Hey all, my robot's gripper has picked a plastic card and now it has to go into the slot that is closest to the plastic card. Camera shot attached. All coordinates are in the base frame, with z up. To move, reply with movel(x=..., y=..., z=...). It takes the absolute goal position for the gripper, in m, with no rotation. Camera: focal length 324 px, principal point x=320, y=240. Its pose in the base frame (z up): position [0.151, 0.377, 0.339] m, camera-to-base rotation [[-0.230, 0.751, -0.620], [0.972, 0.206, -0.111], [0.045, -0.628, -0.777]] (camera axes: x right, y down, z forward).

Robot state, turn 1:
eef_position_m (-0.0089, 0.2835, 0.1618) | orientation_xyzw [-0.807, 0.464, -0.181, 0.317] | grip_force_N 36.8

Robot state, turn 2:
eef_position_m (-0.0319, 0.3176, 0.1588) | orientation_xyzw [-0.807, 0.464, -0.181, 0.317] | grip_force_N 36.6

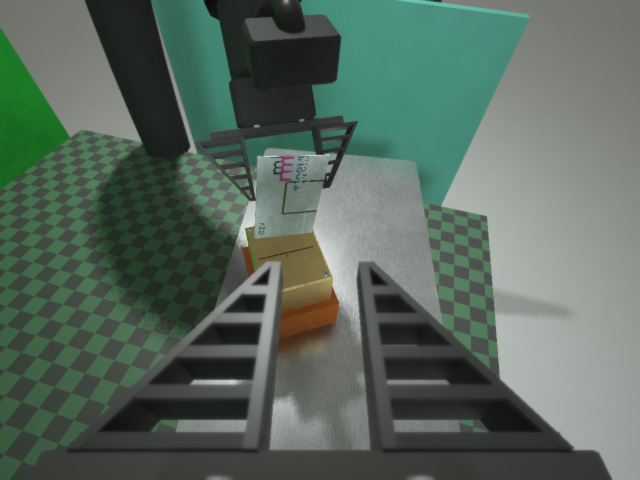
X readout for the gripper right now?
-0.0319 m
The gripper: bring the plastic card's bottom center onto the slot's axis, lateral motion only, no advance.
movel(x=-0.0308, y=0.3197, z=0.1588)
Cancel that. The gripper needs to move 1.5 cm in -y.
movel(x=-0.0319, y=0.3026, z=0.1588)
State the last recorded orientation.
[-0.807, 0.464, -0.181, 0.317]
